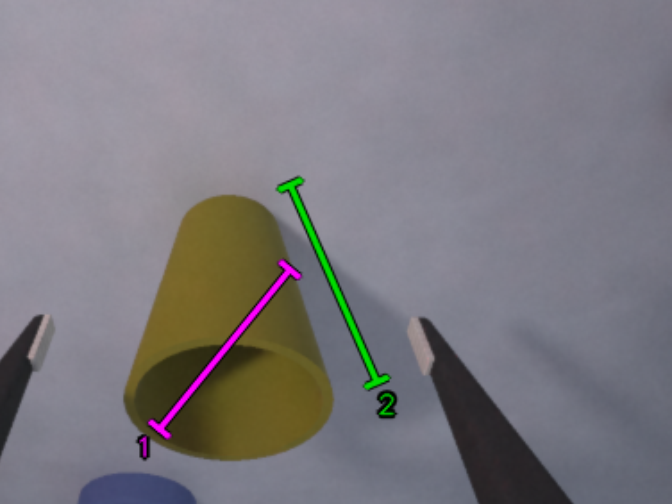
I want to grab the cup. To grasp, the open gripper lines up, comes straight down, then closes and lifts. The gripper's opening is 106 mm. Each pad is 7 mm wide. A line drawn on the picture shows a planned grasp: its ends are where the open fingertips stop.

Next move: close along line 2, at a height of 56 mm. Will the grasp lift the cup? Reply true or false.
false
